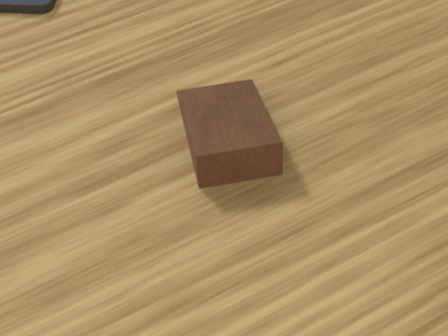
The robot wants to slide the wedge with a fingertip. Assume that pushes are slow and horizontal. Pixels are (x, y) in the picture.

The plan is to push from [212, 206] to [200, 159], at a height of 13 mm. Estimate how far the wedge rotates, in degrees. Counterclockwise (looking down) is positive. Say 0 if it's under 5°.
-10
